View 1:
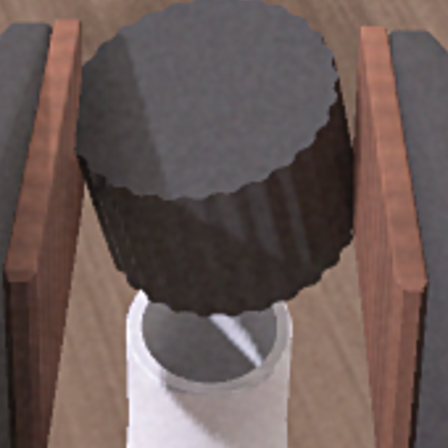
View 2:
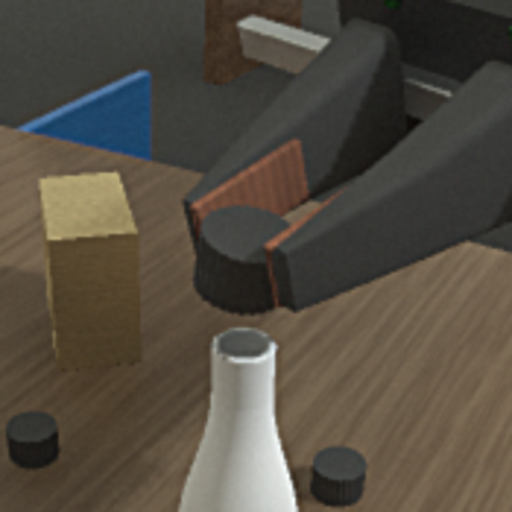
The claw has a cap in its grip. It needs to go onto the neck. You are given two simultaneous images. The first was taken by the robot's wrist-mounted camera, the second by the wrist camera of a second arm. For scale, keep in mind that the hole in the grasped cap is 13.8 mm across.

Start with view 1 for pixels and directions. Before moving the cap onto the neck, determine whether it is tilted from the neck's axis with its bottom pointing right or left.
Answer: right
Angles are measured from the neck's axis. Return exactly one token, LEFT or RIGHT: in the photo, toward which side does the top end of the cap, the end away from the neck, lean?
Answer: LEFT
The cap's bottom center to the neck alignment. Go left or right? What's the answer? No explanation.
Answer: left
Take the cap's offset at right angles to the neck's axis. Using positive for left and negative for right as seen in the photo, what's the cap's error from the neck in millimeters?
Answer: -2 mm
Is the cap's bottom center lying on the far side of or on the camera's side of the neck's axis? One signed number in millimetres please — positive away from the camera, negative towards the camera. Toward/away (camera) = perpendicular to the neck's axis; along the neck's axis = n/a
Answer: 0
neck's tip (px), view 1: (209, 325)
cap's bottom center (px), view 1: (232, 209)
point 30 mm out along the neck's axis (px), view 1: (214, 38)
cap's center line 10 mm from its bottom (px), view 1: (206, 114)
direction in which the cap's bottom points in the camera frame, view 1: [0.18, 0.75, 0.63]
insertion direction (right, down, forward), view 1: [-0.01, 0.77, 0.64]
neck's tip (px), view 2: (244, 344)
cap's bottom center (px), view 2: (239, 284)
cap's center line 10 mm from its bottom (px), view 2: (248, 242)
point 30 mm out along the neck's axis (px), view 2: (248, 206)
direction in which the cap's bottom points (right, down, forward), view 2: [-0.15, 0.78, 0.61]
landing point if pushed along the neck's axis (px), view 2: (238, 341)
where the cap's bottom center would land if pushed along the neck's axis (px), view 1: (229, 322)
